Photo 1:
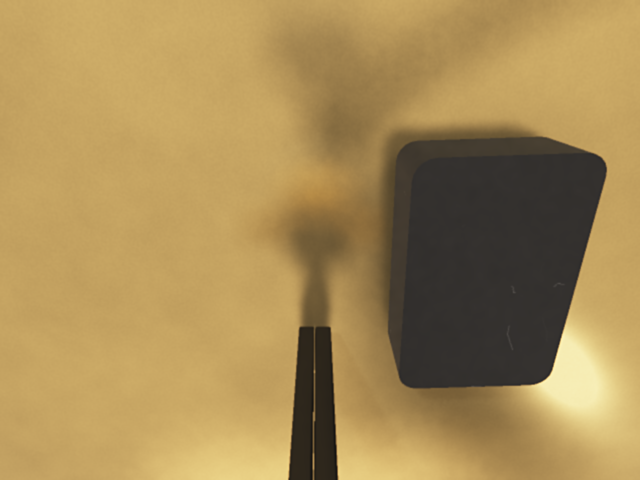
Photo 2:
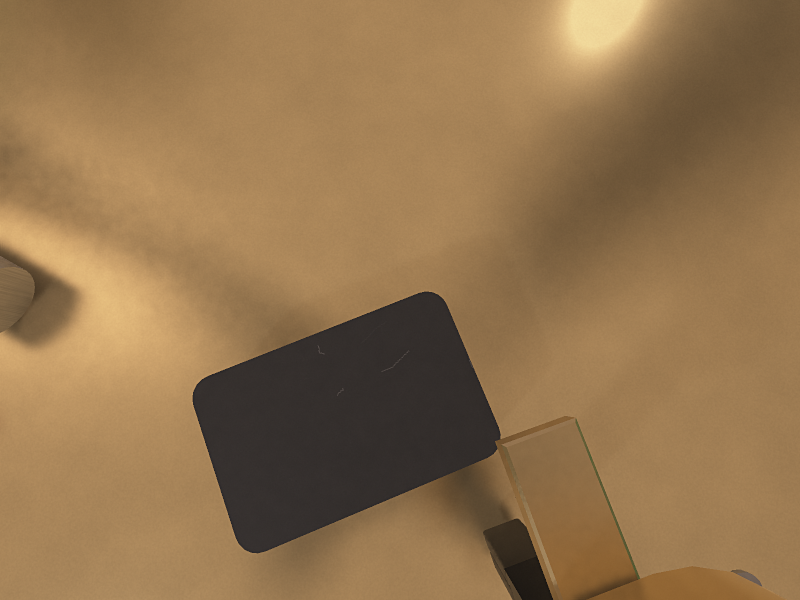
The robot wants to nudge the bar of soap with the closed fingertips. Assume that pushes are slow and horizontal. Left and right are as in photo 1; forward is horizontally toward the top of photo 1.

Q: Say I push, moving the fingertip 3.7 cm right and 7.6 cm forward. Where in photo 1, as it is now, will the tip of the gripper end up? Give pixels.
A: (426, 149)

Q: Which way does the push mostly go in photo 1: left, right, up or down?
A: up

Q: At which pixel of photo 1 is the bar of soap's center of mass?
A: (476, 268)

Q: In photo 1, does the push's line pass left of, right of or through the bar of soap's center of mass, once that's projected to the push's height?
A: Left of it

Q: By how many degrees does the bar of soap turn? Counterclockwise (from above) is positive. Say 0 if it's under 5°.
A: -14
